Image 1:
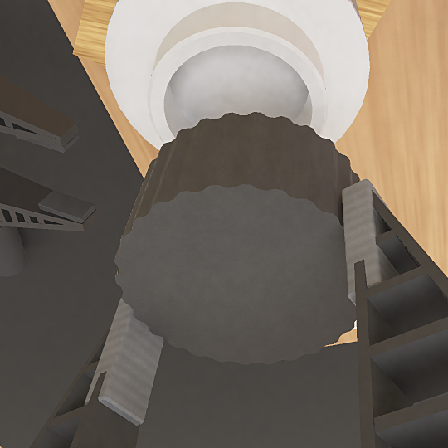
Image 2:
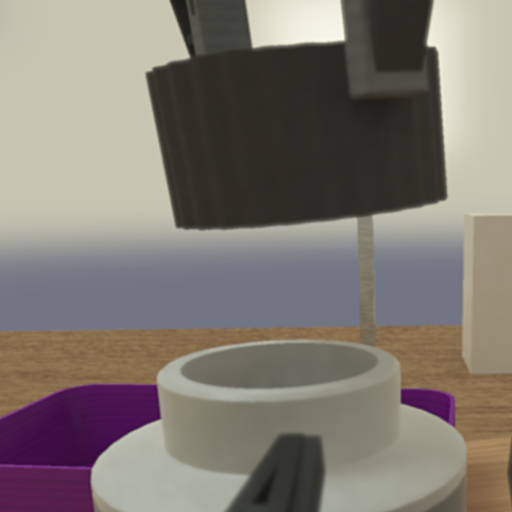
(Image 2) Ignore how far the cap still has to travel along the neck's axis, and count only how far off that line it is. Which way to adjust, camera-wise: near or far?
Near.
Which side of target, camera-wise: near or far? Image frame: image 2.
Far.
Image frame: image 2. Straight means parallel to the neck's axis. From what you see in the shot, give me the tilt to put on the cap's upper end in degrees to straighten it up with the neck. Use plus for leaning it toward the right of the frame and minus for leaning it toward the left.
5°
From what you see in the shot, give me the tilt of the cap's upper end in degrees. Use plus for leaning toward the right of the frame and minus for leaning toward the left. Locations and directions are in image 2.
-5°
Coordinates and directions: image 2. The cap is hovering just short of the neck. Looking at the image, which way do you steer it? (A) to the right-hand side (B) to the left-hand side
B
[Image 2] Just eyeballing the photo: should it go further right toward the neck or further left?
It should go further left.
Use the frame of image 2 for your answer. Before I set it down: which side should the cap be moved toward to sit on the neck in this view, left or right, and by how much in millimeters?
Left, 8 millimeters
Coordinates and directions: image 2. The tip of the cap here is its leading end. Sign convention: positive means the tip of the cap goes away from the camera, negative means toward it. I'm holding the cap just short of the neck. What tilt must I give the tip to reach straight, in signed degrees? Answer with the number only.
-3
